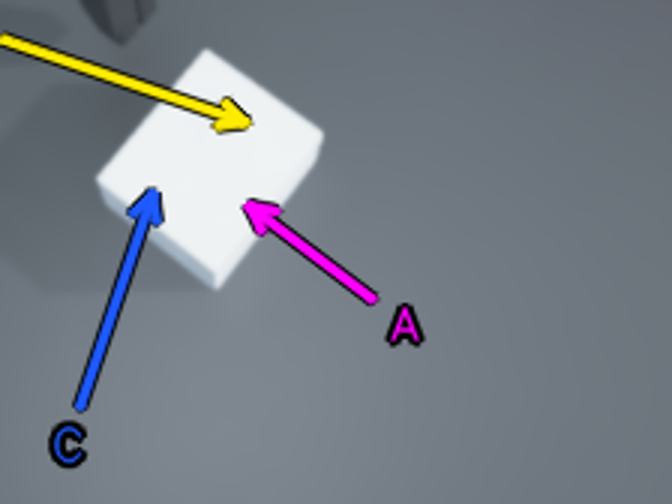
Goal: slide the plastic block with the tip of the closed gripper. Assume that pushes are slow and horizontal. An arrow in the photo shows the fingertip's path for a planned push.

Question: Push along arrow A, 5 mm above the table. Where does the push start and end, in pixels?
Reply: From (372, 299) to (249, 206)

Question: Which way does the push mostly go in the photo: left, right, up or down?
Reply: left

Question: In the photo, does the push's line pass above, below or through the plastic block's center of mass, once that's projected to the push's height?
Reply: Through it

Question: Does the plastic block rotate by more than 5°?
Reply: No
